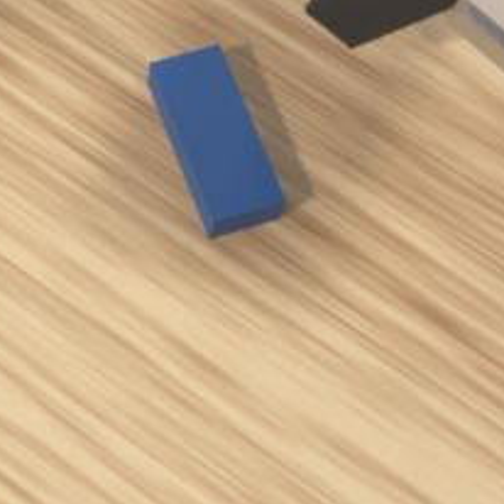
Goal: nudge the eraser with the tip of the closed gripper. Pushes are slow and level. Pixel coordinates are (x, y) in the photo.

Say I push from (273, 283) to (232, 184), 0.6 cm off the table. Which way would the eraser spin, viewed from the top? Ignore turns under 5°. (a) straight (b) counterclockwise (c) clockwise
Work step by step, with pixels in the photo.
In the photo, it goes mostly up.
The center of mass is at (214, 140).
The push's line passes through the center of mass.
Pushing up, through the center of mass, slides it with almost no turn.
Answer: a
